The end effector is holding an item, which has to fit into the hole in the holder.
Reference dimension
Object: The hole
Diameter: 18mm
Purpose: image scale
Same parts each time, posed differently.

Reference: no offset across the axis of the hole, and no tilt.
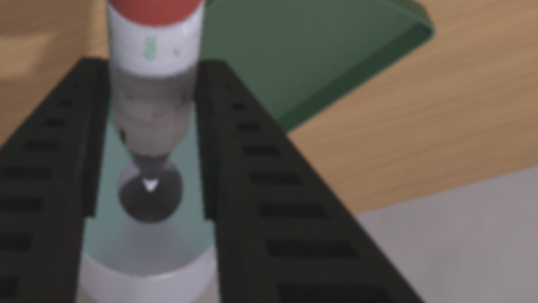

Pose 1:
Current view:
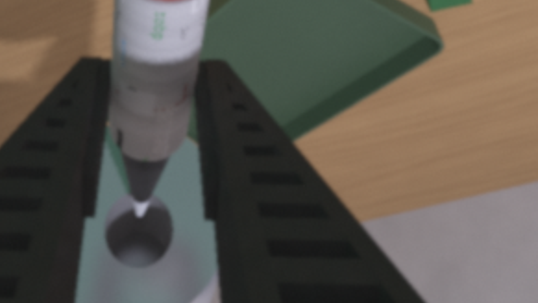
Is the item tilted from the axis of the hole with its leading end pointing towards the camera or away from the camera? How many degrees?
8 deg towards
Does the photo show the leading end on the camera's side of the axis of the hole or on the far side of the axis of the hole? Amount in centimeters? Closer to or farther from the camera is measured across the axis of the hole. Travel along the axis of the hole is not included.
0.27 cm to the far side
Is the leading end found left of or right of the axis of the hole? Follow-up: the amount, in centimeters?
0.02 cm right

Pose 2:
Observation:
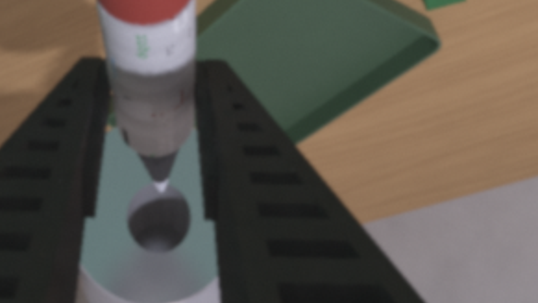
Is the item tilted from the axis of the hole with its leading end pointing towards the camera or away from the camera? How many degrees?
0 deg
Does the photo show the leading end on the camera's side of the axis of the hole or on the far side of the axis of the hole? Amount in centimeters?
0.27 cm to the far side
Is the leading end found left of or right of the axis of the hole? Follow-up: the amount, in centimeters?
0.06 cm right

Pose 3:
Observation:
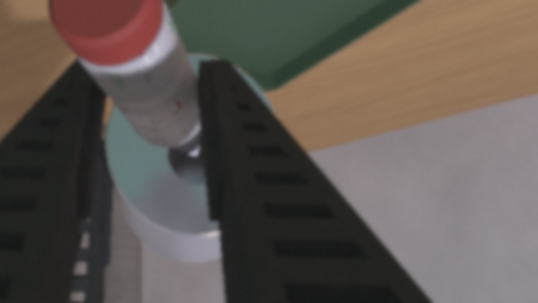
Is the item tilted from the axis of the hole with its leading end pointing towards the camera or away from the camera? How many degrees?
4 deg away
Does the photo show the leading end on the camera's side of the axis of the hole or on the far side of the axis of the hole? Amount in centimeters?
0.14 cm to the camera's side
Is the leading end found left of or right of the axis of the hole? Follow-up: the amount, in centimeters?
0.10 cm left

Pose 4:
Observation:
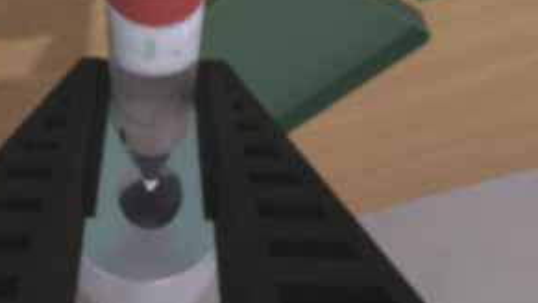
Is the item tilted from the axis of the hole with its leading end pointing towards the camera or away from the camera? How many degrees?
0 deg
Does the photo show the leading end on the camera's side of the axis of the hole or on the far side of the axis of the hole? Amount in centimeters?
0.00 cm
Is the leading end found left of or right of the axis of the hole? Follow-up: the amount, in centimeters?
0.00 cm
